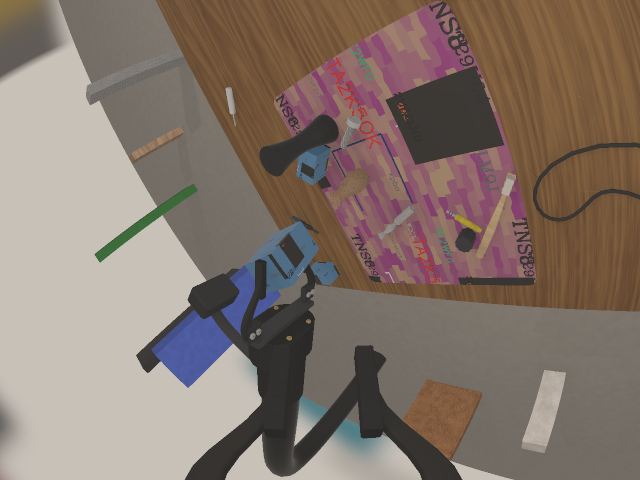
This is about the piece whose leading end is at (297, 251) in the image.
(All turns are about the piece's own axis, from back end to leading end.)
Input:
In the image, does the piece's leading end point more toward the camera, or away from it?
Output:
Toward
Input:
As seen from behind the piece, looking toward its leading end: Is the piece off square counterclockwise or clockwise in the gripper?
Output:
Clockwise
